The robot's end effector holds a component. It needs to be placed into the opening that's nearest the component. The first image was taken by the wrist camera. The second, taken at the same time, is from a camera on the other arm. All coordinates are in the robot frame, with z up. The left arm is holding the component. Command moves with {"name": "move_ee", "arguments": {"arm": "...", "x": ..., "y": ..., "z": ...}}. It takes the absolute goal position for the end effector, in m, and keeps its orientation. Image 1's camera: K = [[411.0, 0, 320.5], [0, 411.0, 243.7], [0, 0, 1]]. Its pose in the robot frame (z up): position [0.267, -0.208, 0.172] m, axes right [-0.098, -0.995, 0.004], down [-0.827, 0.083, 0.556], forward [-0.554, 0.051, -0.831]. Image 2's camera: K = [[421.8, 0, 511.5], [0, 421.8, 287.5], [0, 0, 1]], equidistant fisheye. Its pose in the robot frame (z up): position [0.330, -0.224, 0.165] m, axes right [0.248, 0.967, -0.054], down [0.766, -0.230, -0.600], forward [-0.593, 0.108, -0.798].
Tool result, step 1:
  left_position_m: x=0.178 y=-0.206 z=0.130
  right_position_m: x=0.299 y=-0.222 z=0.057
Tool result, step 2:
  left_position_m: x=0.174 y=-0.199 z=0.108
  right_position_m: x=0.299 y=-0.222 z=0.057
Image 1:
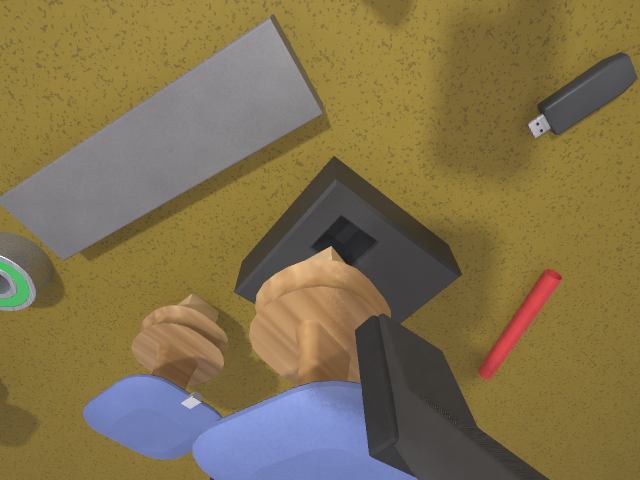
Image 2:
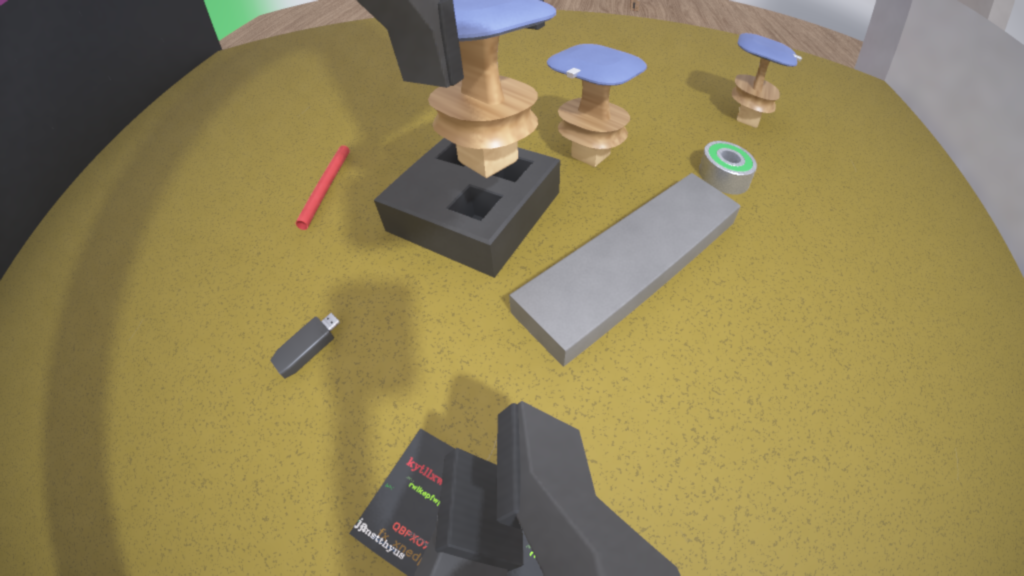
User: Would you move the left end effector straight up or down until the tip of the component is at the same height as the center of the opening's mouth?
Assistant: {"name": "move_ee", "arguments": {"arm": "left", "x": 0.174, "y": -0.199, "z": 0.080}}
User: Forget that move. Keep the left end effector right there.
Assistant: {"name": "move_ee", "arguments": {"arm": "left", "x": 0.174, "y": -0.199, "z": 0.108}}
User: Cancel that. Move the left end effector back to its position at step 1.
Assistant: {"name": "move_ee", "arguments": {"arm": "left", "x": 0.178, "y": -0.206, "z": 0.130}}
